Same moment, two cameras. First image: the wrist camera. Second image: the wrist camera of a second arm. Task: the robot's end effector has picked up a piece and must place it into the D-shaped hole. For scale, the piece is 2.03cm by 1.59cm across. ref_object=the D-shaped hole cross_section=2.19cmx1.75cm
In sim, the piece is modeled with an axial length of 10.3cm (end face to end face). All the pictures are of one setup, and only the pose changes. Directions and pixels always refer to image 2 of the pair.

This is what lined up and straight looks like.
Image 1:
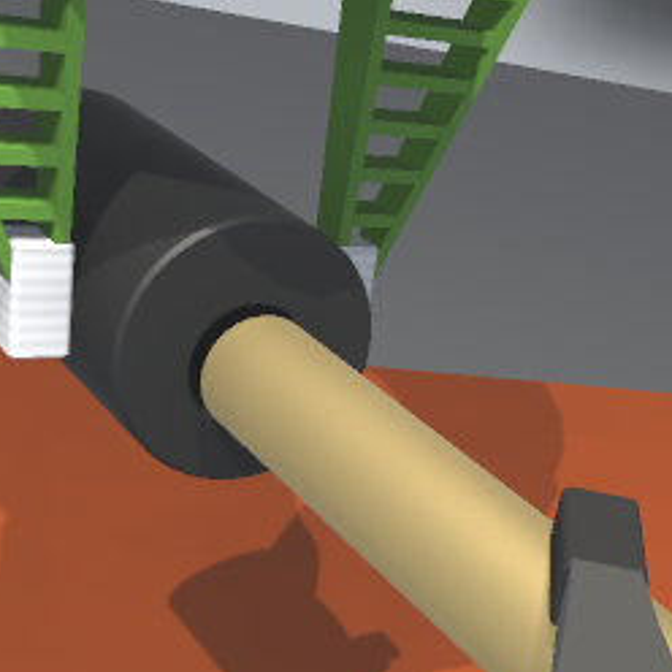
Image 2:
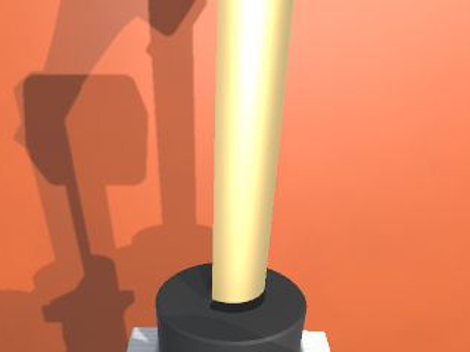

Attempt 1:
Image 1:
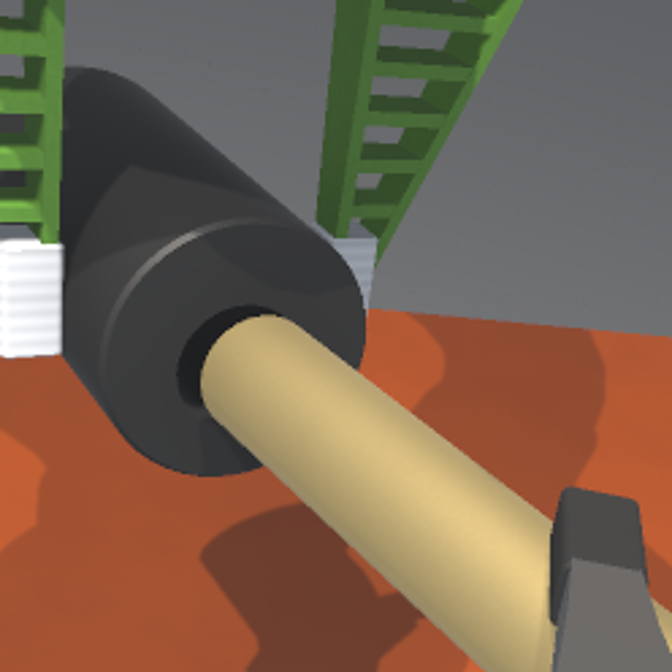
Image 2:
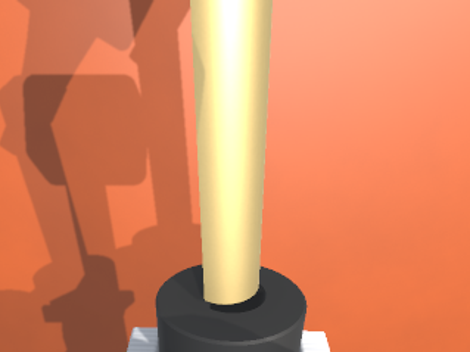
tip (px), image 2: (225, 285)
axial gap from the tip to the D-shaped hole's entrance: 3 mm

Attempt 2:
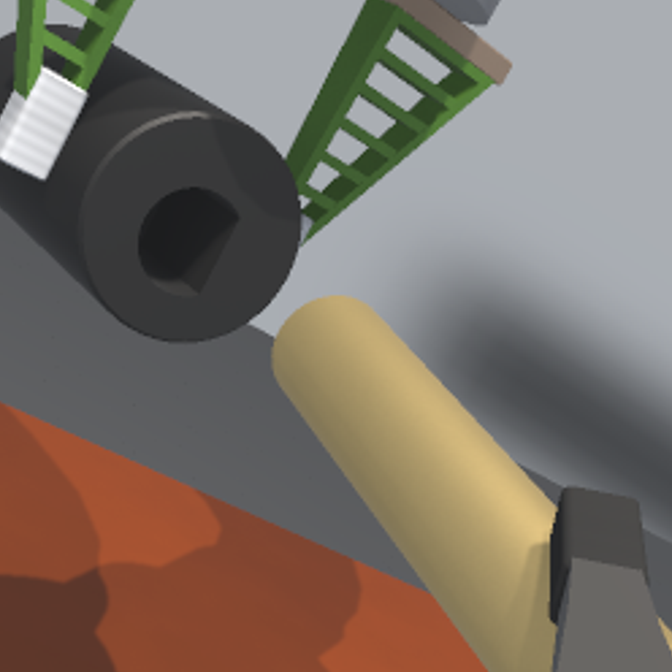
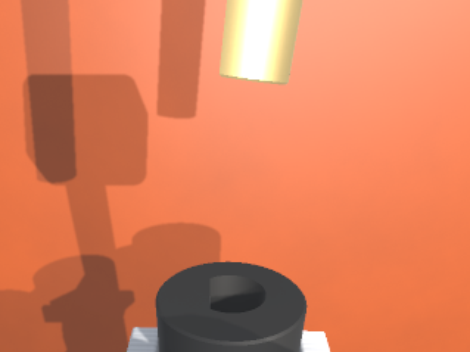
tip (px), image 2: (244, 78)
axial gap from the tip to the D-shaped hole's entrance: 58 mm

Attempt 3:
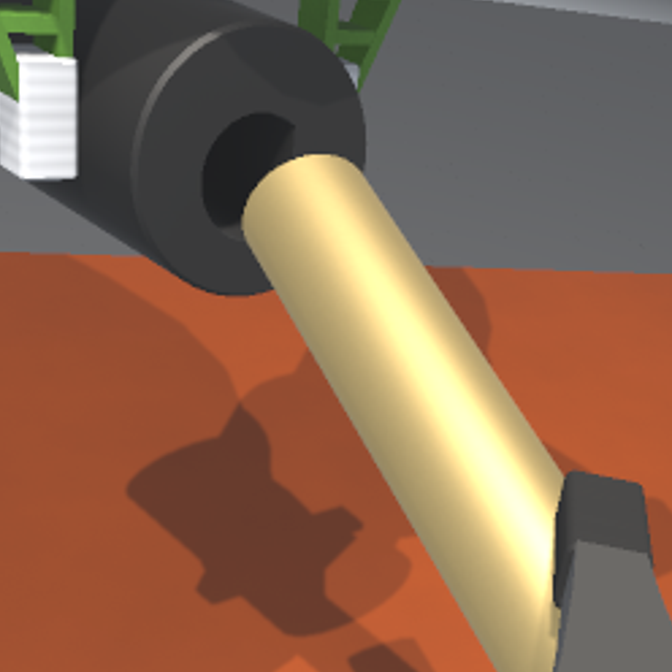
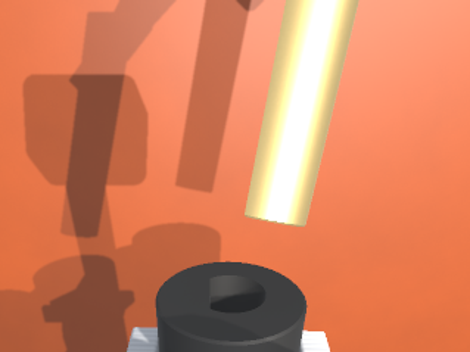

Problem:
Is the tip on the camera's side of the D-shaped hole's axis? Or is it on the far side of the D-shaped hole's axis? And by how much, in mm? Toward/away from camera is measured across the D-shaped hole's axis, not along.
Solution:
3 mm to the camera's side
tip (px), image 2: (267, 219)
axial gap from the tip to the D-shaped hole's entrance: 25 mm
